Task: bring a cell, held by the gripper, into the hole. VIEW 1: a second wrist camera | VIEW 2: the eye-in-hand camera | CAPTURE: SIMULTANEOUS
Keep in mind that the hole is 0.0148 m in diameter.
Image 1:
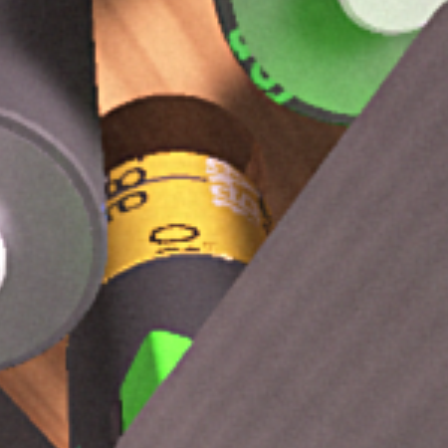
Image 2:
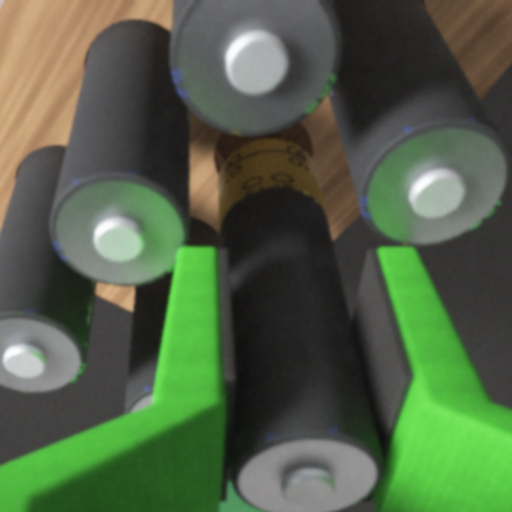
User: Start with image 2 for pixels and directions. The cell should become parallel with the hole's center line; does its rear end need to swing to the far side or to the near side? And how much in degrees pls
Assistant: 0°
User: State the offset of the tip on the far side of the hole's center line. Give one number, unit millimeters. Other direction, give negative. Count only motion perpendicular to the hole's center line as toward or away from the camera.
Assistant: 0.0
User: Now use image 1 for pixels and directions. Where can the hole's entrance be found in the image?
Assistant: [162, 193]
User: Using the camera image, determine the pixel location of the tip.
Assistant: [168, 247]
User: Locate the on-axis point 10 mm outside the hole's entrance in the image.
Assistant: [171, 272]
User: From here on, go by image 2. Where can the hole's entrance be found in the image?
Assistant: [263, 156]
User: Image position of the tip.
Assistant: [266, 182]
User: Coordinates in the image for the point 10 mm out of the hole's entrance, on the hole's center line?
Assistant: [268, 194]
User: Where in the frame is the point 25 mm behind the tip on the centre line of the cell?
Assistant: [282, 300]
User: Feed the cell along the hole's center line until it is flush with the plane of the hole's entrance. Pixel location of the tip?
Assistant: [263, 156]
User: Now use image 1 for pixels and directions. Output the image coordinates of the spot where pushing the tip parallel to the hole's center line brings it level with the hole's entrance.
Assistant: [162, 193]
